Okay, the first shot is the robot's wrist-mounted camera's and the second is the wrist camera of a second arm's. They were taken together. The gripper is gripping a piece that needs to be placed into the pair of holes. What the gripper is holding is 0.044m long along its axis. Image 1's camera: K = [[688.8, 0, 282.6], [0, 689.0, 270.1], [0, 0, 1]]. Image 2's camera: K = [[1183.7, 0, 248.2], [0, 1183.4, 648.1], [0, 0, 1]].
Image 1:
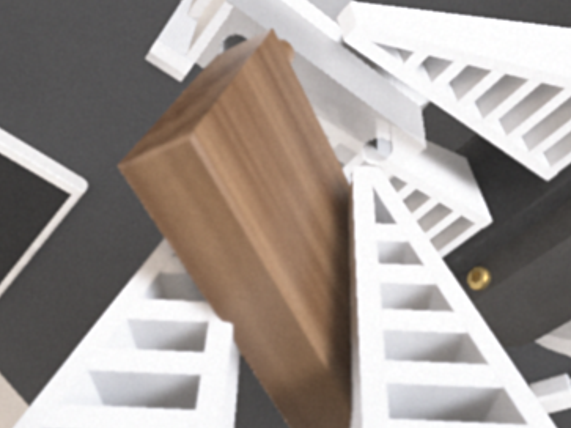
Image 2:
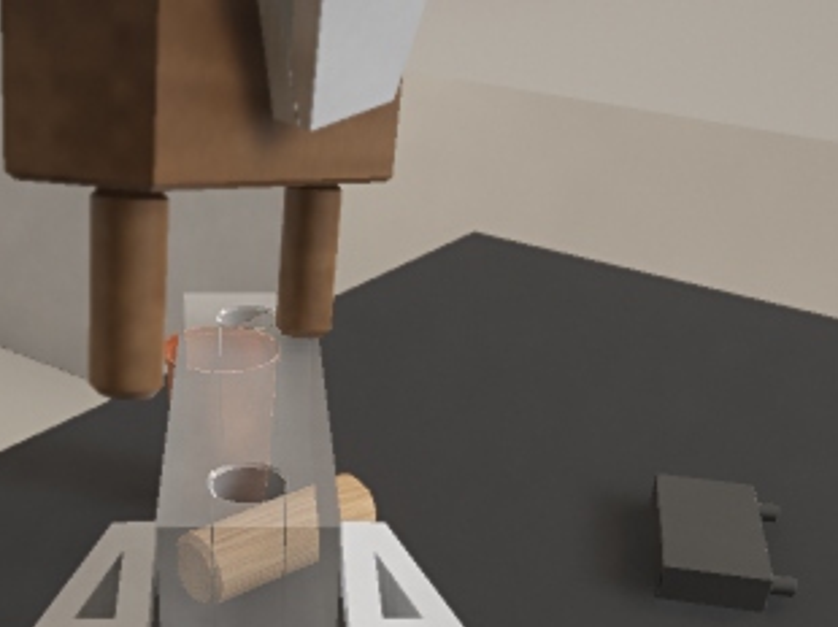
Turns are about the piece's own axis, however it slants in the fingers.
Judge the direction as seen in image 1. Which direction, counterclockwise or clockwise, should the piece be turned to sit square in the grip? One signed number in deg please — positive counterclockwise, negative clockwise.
-29
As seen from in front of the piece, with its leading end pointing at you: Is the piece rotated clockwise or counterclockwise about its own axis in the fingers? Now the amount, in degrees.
29 degrees clockwise
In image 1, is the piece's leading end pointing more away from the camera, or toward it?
Away
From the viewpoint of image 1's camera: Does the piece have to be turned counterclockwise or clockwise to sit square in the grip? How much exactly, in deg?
29 degrees clockwise
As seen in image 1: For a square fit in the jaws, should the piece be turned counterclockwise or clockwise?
Clockwise
